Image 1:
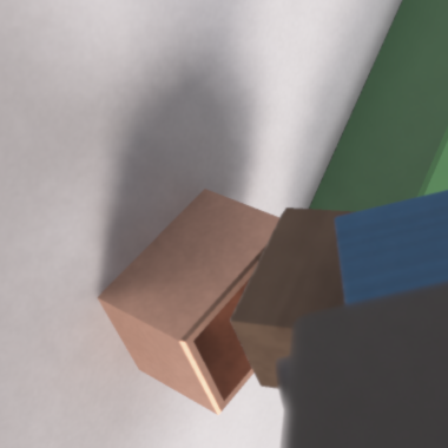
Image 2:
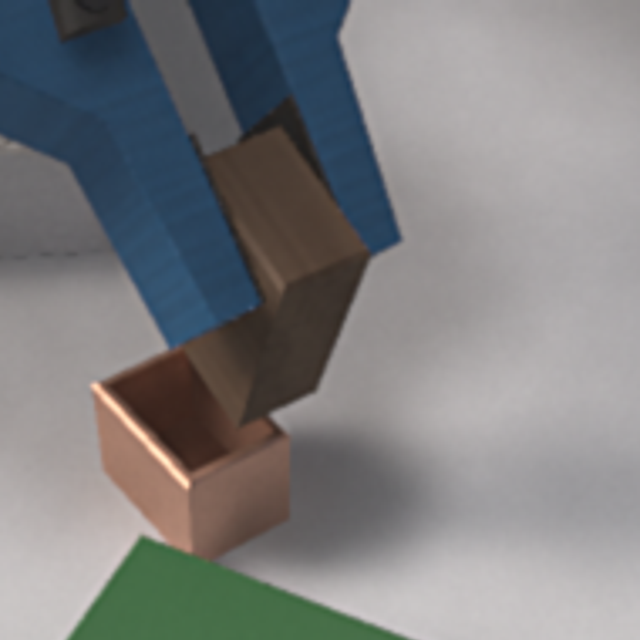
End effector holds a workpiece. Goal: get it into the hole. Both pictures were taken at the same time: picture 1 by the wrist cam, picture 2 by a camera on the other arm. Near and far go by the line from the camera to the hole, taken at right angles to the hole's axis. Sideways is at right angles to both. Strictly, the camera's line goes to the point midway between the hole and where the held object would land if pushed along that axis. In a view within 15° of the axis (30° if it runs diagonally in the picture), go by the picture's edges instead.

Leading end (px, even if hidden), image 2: (237, 355)

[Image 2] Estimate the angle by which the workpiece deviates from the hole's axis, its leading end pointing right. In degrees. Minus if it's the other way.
-10.5
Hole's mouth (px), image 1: (255, 318)
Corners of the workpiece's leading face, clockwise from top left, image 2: (164, 317), (236, 286), (308, 392), (238, 426)
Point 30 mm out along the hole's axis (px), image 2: (177, 194)
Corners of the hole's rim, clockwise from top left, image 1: (286, 236), (310, 299), (223, 401), (193, 341)
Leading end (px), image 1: (269, 294)
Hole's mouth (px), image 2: (190, 408)

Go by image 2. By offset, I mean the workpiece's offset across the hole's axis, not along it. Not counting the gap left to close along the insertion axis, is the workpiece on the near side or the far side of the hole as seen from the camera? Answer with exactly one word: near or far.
far

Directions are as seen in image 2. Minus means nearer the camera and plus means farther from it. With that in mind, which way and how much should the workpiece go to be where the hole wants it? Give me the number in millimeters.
-3.8 mm

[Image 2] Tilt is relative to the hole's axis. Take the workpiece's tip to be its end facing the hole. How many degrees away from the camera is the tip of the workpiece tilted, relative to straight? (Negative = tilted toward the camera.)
14.7°
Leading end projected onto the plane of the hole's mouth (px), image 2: (237, 385)
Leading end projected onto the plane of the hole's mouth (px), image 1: (239, 281)

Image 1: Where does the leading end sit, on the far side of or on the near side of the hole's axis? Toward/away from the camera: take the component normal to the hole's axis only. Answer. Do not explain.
Near side

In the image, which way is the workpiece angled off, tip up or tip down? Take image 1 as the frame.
Tip down

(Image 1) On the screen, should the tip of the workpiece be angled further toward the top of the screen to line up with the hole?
Yes
